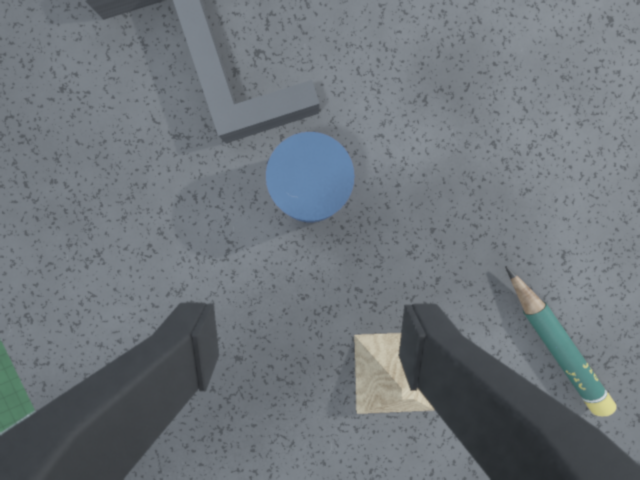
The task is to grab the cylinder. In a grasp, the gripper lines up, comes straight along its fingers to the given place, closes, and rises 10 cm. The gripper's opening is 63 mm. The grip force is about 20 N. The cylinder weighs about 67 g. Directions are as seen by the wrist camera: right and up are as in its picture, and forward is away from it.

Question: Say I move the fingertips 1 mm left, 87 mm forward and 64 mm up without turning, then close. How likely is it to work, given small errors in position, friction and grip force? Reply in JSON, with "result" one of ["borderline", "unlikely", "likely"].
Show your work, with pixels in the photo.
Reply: Open fingertips: (258, 182) and (365, 184)
Their height above the table: 25 mm
Way in: clear.
The fingers overlap it by 20 mm from their tips.
Width at the pads: 47 mm
Once gripped, the pads press on it head-on.
Weight: about 67 g
Center of mass: (310, 181)
The pads can hold that.
Answer: {"result": "likely"}

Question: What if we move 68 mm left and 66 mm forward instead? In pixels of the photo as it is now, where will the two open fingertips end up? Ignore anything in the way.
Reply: (125, 297) and (245, 298)

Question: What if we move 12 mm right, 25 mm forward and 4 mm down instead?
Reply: (264, 324) and (415, 324)

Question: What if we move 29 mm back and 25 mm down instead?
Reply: (183, 454) and (426, 452)

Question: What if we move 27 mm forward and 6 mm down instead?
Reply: (236, 327) and (385, 327)

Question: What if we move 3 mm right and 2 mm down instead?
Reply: (225, 334) and (409, 334)

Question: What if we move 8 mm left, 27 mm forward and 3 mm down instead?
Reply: (216, 319) and (367, 320)

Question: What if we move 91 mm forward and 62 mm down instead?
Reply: (261, 393) and (366, 393)

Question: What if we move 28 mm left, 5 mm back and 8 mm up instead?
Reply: (128, 309) and (320, 309)
